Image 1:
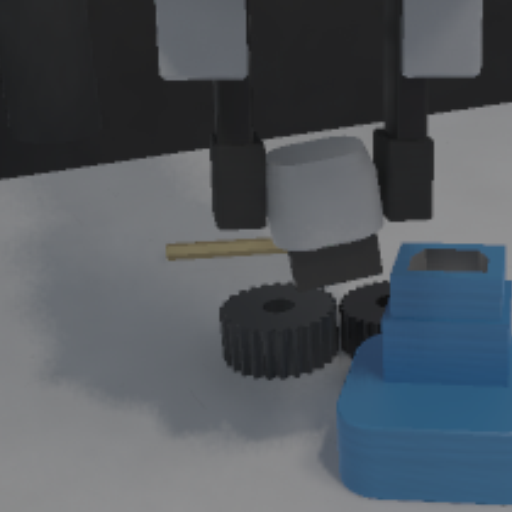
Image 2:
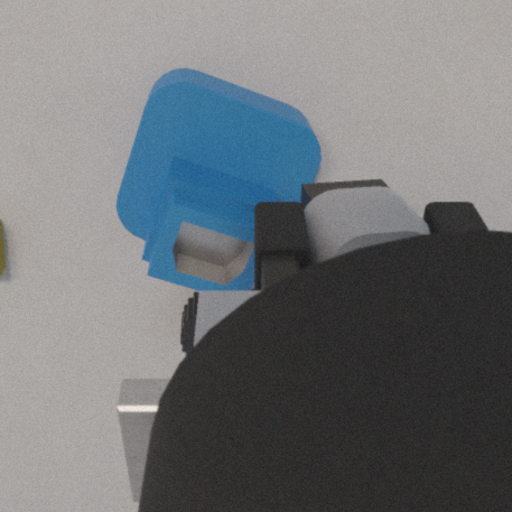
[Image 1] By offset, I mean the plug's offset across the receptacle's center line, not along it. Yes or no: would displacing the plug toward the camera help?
No
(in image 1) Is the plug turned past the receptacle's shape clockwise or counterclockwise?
counterclockwise
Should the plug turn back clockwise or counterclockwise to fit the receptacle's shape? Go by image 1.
clockwise
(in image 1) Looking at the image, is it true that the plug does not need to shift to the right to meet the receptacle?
No
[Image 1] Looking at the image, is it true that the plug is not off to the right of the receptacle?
Yes
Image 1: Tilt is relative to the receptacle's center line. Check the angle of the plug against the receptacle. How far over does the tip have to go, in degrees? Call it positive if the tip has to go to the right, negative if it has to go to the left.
-7°
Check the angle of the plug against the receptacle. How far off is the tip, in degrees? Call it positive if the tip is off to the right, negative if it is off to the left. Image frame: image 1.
+7°
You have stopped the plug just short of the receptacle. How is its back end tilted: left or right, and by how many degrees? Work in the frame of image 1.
Left, 7°
